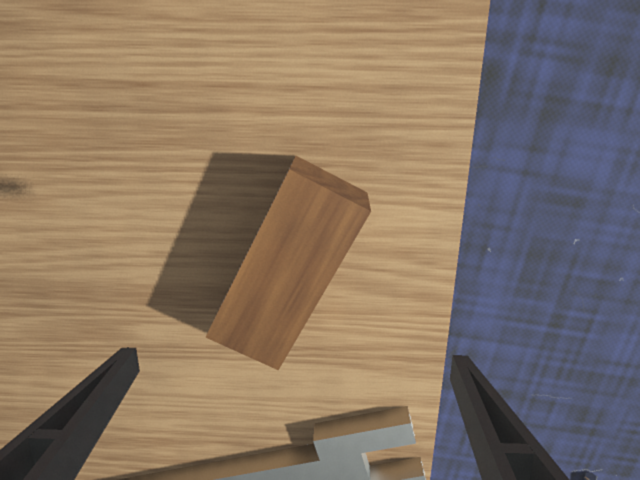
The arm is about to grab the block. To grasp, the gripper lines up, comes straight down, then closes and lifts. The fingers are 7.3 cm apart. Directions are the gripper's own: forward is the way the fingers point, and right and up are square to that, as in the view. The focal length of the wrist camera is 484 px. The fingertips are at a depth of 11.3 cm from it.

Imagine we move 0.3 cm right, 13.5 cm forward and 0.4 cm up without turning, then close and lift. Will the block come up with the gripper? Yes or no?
Yes

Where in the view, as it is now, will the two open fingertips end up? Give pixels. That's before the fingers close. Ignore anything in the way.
[250, 192] and [398, 194]
